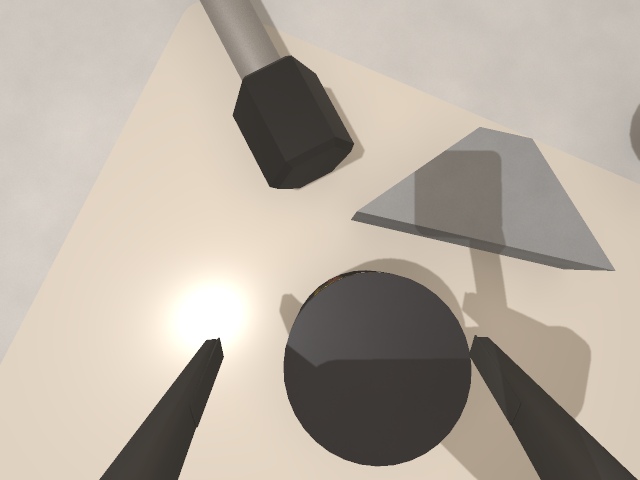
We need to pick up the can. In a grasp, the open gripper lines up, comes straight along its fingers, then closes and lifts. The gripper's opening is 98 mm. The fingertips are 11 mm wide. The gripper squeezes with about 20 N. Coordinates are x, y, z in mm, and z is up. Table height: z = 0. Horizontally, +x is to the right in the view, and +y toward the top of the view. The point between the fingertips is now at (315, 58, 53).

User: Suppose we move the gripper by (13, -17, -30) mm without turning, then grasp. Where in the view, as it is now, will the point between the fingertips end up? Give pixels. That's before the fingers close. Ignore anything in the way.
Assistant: (368, 364)

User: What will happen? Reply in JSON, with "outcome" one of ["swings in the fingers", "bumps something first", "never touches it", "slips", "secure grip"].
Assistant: {"outcome": "secure grip"}

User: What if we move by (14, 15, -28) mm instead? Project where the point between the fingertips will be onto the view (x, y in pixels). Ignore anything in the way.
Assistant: (370, 299)

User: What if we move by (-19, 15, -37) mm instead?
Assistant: (304, 296)

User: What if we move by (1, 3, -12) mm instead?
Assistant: (346, 330)

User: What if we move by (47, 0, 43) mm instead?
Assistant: (556, 397)

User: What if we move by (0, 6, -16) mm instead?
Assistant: (343, 321)
